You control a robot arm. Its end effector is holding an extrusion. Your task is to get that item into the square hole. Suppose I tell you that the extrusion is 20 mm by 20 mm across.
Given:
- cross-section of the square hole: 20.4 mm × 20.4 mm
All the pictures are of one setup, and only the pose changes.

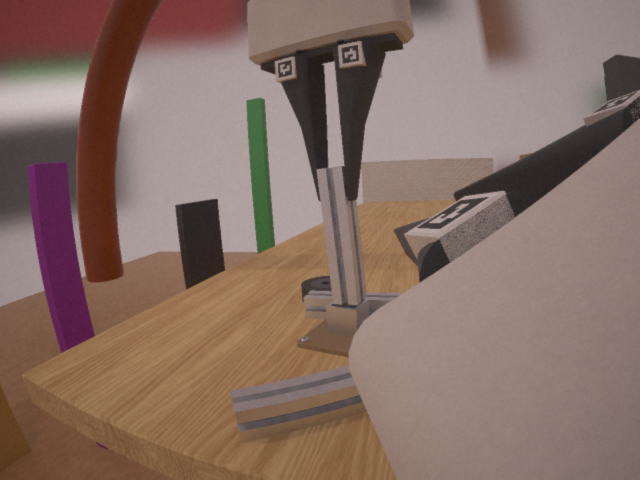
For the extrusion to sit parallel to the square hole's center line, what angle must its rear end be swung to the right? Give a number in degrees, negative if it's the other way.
4

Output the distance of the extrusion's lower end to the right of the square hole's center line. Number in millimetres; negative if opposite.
2.1

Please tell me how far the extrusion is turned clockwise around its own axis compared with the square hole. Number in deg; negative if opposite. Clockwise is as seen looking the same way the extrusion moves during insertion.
-1
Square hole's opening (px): (347, 302)

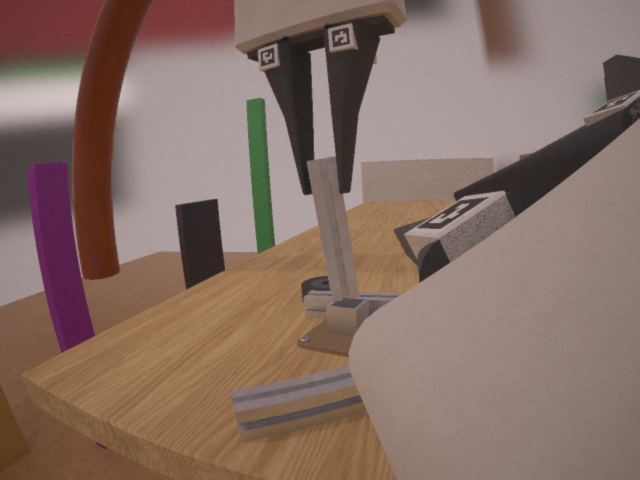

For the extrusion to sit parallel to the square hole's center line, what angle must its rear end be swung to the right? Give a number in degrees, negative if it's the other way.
6

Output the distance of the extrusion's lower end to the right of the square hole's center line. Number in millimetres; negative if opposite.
-2.2

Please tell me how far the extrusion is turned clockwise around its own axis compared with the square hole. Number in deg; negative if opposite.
-32
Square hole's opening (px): (347, 302)

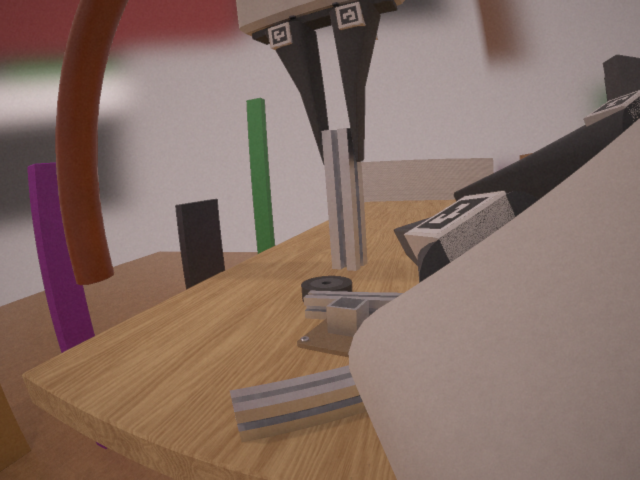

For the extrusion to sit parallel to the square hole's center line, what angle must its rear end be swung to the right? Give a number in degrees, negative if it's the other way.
1

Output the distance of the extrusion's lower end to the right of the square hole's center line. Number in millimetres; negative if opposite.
3.1

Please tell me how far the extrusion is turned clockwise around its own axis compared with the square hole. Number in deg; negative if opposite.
3
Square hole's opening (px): (347, 302)

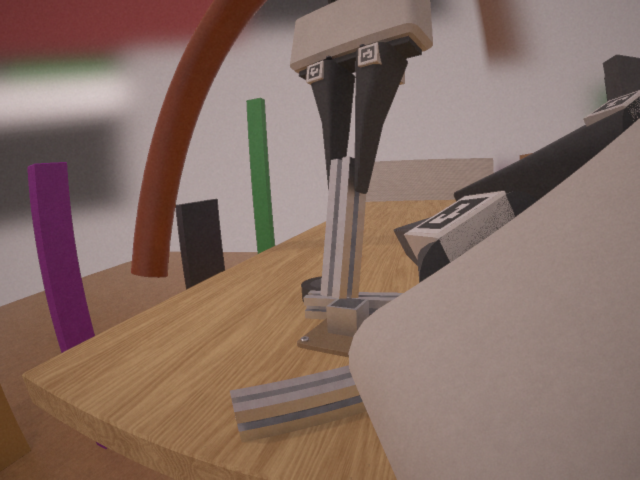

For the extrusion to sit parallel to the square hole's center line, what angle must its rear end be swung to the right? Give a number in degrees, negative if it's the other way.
-8

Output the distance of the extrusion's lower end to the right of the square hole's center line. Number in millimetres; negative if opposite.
-6.2

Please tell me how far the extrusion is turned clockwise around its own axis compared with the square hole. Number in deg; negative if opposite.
20
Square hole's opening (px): (347, 302)

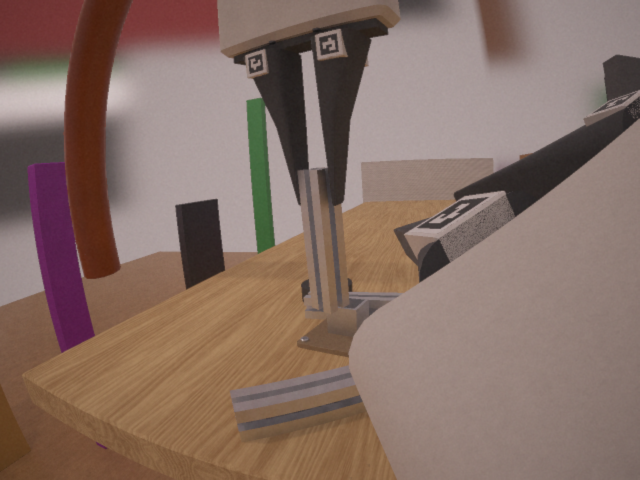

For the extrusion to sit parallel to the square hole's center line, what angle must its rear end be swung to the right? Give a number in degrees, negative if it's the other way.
2

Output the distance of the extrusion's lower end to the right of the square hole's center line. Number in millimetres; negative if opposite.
-13.1

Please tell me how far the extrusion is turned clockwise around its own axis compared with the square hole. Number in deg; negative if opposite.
18
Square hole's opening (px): (347, 302)
